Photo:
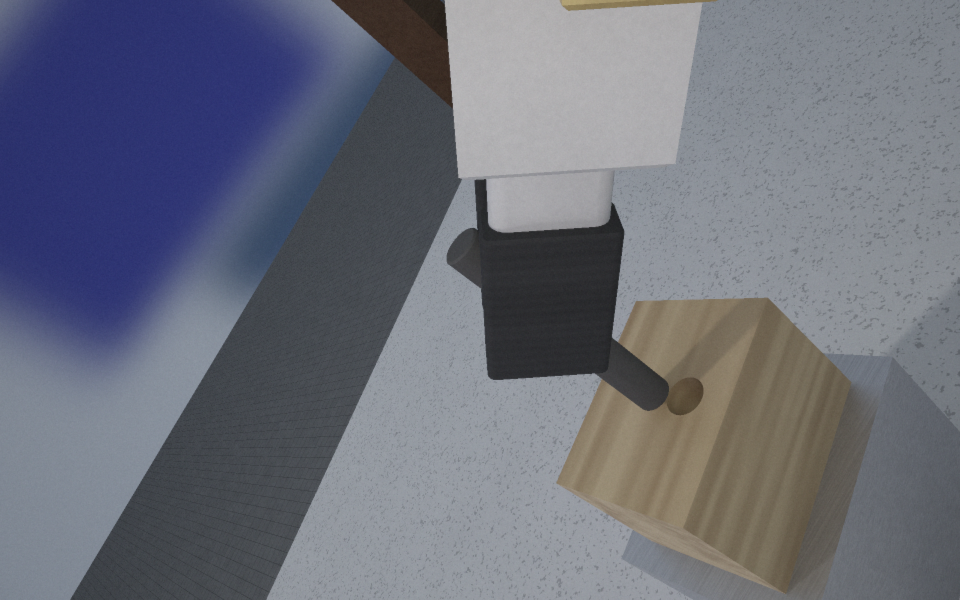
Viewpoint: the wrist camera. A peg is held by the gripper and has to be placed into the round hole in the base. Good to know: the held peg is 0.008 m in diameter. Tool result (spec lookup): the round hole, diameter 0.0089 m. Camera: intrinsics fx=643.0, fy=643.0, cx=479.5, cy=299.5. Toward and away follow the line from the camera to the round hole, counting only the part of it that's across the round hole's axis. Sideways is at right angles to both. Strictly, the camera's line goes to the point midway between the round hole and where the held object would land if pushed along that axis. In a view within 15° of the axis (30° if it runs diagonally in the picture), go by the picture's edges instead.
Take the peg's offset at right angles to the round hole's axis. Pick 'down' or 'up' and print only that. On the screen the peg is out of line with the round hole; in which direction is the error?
down
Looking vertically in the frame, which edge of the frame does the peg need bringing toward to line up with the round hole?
The top edge
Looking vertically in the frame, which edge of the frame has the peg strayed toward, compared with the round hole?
The bottom edge
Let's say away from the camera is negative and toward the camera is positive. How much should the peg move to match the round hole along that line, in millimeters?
+5 mm
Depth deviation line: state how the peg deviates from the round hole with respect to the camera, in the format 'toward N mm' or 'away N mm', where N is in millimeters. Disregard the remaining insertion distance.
away 5 mm
